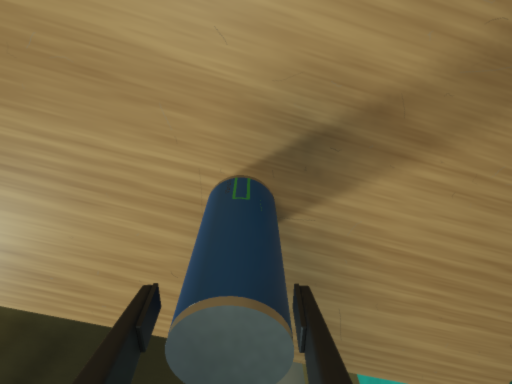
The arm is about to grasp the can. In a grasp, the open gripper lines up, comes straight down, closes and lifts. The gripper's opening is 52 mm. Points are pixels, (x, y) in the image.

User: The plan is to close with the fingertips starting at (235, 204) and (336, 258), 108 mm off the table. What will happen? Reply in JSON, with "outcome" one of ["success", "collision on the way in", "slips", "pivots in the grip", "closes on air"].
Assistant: {"outcome": "closes on air"}
